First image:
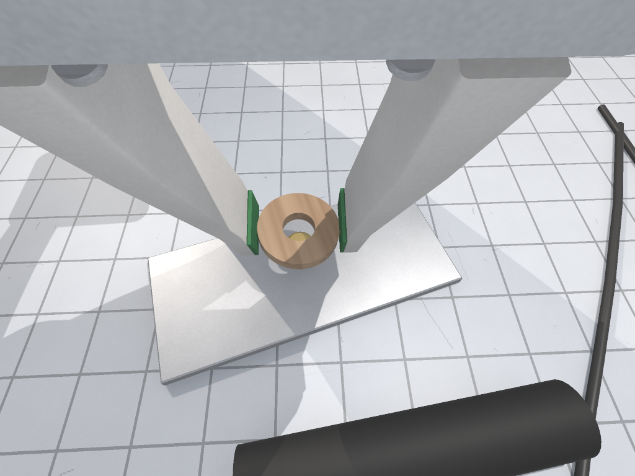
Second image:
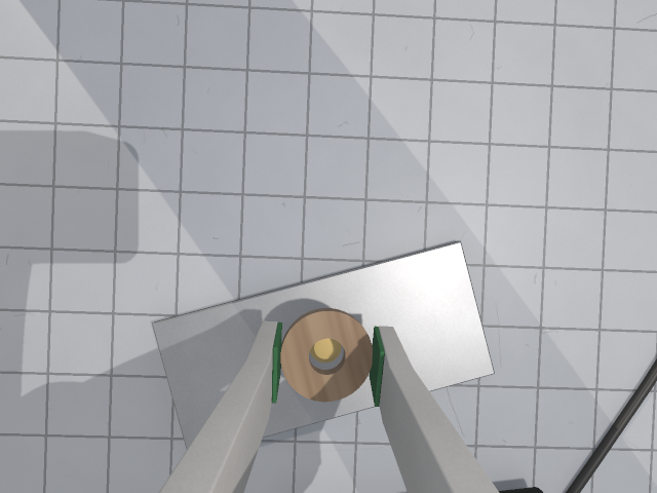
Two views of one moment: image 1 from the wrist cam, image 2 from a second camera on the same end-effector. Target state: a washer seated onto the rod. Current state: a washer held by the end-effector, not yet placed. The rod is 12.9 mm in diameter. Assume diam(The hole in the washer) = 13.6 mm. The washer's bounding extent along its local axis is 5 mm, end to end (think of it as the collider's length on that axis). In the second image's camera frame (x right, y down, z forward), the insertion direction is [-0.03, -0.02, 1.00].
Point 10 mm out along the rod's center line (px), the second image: (326, 354)
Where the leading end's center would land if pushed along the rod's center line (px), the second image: (325, 347)
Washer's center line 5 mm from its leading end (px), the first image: (298, 226)
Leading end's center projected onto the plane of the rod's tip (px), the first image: (299, 241)
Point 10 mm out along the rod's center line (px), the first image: (298, 228)
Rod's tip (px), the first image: (299, 241)
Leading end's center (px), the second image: (325, 352)
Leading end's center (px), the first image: (298, 232)
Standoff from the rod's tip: 6.9 mm
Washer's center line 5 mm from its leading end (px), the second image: (327, 356)
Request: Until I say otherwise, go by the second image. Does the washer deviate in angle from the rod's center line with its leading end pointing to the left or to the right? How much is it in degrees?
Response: 4.0° left
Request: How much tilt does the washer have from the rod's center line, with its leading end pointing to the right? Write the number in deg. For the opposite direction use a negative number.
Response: -4.0
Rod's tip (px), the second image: (325, 347)
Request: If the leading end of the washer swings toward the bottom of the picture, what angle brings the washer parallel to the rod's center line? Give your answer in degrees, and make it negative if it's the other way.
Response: 3.3
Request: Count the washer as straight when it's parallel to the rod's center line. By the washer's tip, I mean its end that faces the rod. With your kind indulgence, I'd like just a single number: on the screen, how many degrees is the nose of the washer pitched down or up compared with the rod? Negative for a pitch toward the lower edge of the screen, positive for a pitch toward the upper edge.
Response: +3.3°
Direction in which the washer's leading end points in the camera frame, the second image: [-0.10, -0.07, 0.99]
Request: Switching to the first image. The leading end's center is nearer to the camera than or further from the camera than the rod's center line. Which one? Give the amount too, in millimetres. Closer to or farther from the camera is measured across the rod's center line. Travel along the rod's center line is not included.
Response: 0.1 mm further
